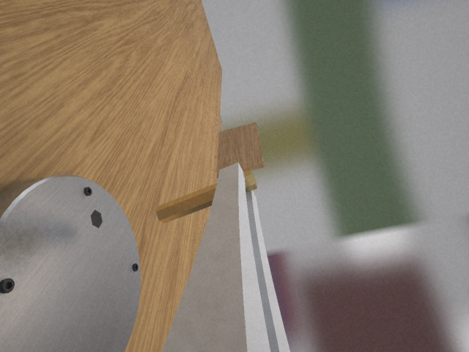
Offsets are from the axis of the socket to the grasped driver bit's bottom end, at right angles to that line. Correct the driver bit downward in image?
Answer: No
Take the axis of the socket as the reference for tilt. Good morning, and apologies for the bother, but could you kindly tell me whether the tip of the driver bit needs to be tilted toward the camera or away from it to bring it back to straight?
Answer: Toward
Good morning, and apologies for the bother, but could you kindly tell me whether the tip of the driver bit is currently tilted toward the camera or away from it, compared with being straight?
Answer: Away
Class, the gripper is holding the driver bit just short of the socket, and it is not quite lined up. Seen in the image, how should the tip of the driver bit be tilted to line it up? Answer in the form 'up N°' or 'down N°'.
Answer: up 7.9°
